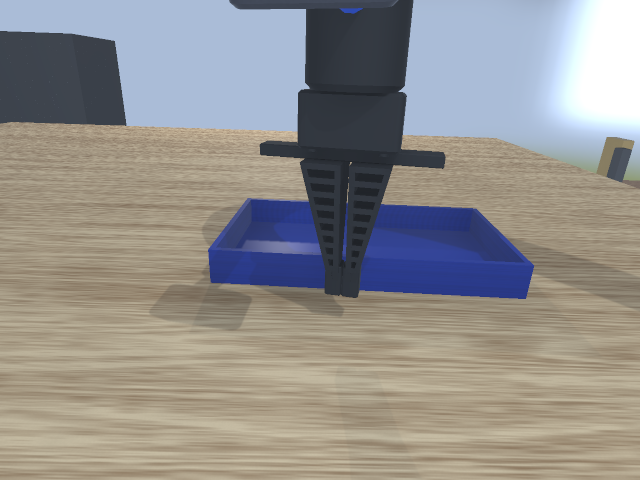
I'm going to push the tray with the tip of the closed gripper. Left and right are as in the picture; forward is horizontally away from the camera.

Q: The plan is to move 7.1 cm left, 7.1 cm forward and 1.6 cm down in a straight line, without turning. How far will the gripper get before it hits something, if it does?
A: About 4.6 cm
